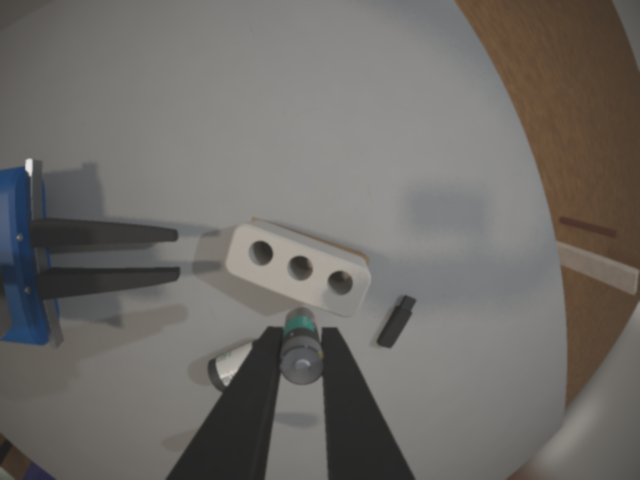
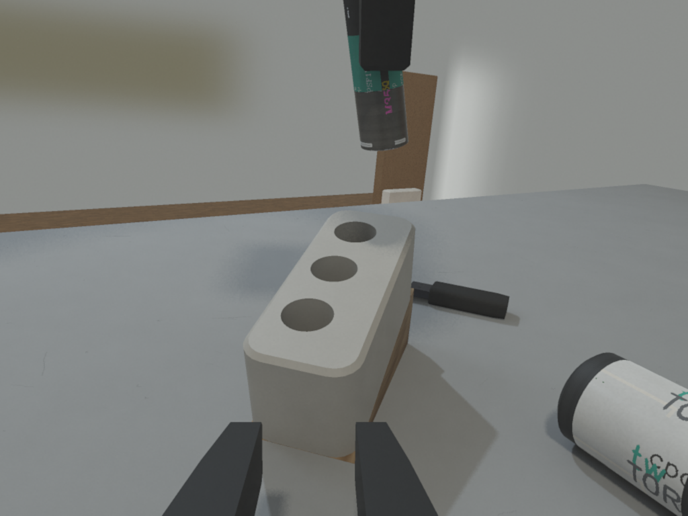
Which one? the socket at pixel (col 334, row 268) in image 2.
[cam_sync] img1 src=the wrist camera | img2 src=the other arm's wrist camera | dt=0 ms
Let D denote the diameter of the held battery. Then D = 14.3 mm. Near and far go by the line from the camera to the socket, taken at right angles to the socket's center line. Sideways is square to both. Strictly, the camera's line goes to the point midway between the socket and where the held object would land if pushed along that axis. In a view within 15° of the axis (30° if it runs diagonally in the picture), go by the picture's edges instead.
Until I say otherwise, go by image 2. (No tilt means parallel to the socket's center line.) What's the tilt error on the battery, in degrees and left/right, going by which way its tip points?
8° right

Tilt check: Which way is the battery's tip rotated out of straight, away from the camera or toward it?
The tip is rotated 8° toward the camera.

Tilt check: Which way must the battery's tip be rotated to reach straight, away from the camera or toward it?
The tip must be rotated 8° away from the camera.

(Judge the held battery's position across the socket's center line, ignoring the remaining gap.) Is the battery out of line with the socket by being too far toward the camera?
No

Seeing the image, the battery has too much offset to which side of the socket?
The right

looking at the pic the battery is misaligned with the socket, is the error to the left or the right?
to the right

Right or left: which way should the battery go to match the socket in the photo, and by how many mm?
Left, 15 mm
